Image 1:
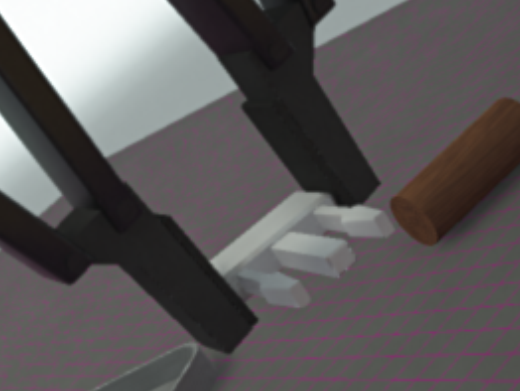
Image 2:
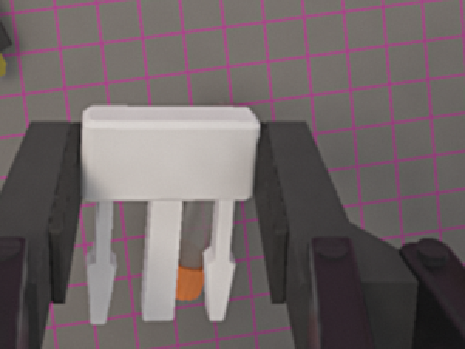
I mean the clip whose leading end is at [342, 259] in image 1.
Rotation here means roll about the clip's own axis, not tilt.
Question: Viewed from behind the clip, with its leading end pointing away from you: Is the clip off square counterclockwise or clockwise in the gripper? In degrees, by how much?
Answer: Counterclockwise, 7 degrees
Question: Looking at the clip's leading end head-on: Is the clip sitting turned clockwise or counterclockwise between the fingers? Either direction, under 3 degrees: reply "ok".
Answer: Clockwise
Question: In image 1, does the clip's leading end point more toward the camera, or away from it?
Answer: Toward
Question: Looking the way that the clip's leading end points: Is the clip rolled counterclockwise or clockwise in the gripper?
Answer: Counterclockwise
